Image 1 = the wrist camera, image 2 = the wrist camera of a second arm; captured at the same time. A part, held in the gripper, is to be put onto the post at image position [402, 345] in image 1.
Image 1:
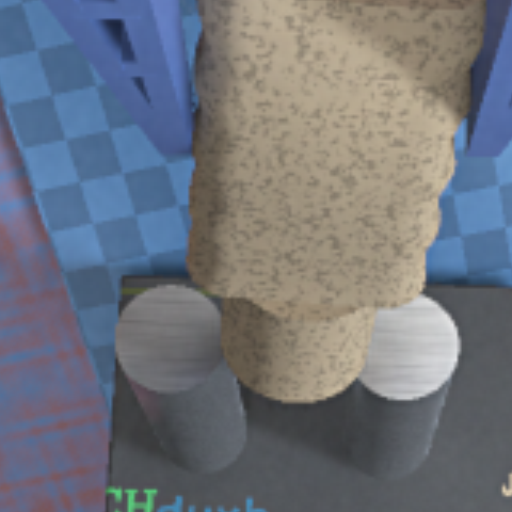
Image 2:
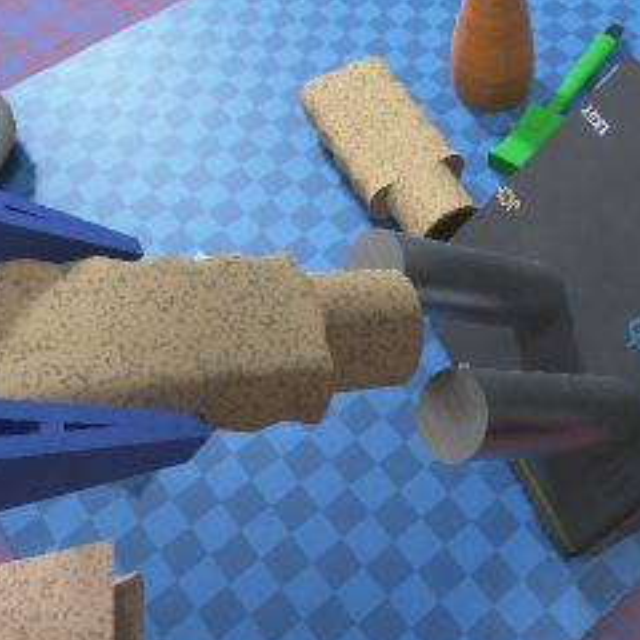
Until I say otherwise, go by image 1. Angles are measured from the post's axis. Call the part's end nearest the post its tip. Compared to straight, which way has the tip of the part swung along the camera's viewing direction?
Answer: Toward the camera
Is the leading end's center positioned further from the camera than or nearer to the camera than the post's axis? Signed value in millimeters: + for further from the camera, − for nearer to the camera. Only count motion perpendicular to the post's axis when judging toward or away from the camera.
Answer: -1.7
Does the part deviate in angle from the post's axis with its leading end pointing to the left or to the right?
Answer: left
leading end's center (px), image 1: [294, 341]
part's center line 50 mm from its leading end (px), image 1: [328, 108]
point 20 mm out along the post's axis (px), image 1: [409, 305]
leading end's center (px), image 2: [395, 326]
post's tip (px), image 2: [372, 269]
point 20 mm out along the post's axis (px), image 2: [303, 257]
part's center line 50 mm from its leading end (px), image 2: [139, 347]
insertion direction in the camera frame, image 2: [0.62, 0.20, 0.76]
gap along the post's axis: 4.8 mm
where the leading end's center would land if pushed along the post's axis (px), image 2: [410, 328]
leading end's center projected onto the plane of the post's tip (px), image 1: [294, 350]
